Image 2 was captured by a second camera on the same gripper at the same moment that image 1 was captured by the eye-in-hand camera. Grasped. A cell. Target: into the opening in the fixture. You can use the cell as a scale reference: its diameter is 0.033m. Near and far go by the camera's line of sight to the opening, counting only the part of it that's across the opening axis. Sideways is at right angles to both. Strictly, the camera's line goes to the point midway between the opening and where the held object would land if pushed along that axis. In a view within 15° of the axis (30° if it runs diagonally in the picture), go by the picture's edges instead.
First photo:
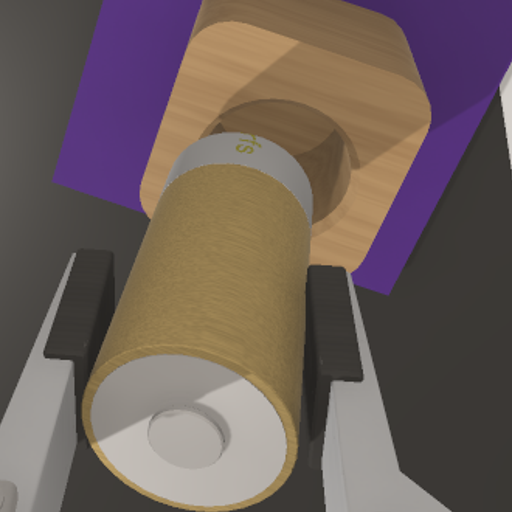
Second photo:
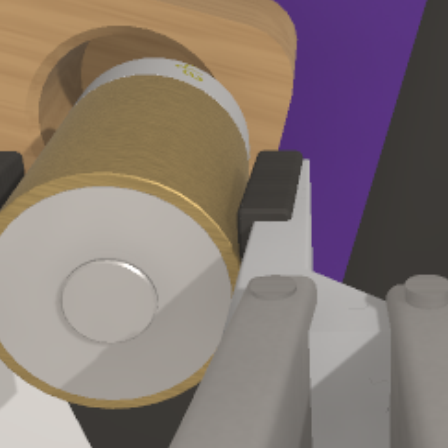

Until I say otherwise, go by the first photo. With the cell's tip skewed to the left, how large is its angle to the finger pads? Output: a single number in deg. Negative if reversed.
-6

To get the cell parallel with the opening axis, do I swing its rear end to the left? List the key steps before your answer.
Tip at [238, 196]
50 mm back along its center line: [199, 374]
If it were straight, that would be at [217, 377]
The difference has a component of 18.2 px to the left
At about 6.17 px/mm, that's 18.2 / 6.17 = 2.9 mm
Its rear end leans asin(2.9 / 50) = 3° that way, so its tip points to the right
Final answer: No
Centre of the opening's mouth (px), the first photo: [274, 173]
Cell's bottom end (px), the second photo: [160, 144]
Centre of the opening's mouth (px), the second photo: [129, 127]
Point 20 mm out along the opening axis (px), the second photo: [107, 160]
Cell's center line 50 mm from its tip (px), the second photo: [122, 260]
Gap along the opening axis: 10.6 mm
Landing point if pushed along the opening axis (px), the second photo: [169, 128]
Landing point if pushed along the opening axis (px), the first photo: [242, 169]
